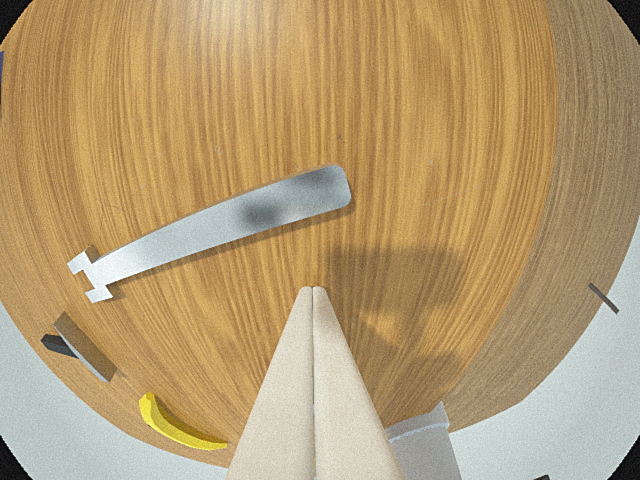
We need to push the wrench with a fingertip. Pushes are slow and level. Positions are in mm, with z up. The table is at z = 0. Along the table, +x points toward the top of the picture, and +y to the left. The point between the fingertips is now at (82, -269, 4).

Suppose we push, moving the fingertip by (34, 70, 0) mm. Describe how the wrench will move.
It slides, and turns counterclockwise by about 15° (seen from above).

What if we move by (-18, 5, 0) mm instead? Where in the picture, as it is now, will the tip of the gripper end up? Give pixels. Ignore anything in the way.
(302, 318)

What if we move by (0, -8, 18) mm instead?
(332, 319)

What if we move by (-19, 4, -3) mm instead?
(305, 316)

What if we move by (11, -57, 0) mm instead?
(436, 265)

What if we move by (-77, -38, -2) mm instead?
(370, 371)
